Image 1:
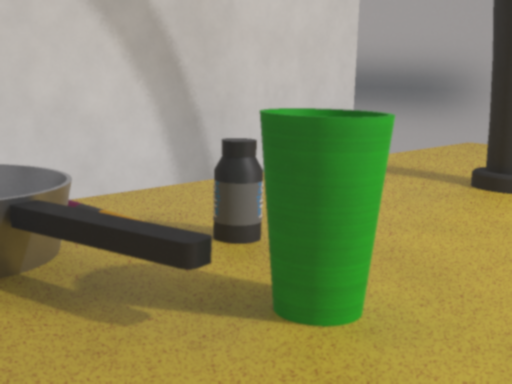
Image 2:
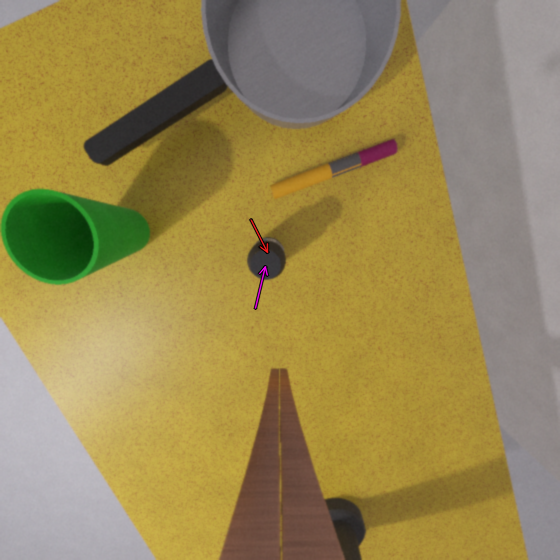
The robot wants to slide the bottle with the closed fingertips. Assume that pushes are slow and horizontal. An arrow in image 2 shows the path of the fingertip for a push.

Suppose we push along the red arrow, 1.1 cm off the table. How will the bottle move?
It slides along, and stays upright.
